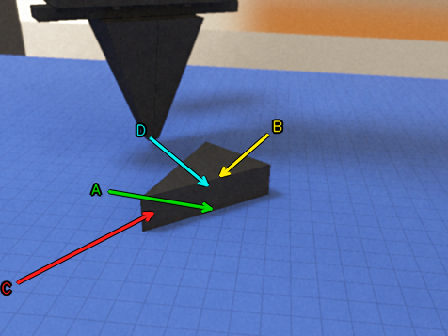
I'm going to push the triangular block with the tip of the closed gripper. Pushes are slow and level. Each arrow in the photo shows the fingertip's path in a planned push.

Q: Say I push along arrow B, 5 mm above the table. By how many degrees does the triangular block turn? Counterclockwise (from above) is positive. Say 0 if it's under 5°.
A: 0
